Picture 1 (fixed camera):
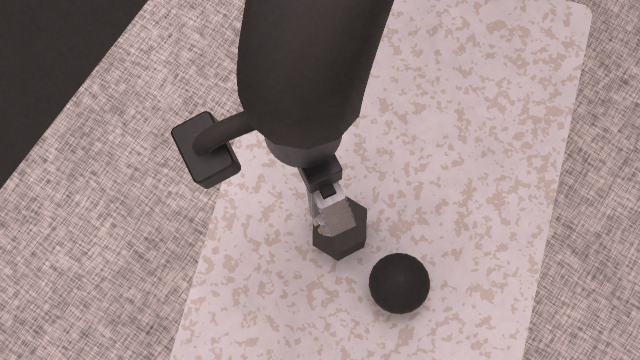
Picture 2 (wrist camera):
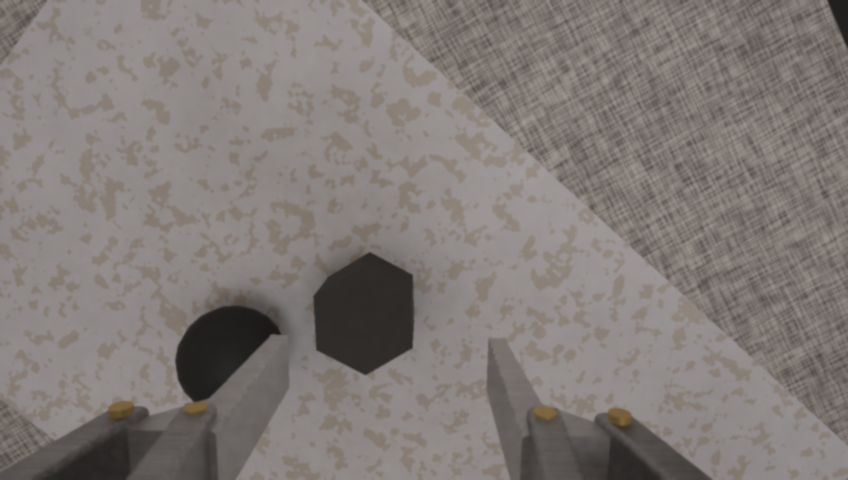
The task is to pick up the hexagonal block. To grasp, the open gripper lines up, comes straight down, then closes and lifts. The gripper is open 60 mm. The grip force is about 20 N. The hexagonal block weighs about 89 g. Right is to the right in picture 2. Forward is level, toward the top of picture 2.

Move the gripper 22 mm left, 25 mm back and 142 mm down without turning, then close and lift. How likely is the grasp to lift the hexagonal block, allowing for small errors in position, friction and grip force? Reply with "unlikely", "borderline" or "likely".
likely

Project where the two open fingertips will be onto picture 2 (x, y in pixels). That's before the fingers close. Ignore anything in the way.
(314, 307) and (419, 308)

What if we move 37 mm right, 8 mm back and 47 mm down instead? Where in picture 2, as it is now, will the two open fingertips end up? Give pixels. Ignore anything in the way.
(413, 336) and (566, 338)

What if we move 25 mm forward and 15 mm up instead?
(271, 292) and (495, 295)

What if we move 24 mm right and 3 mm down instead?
(369, 358) and (564, 360)

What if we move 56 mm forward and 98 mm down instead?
(336, 167) and (465, 169)
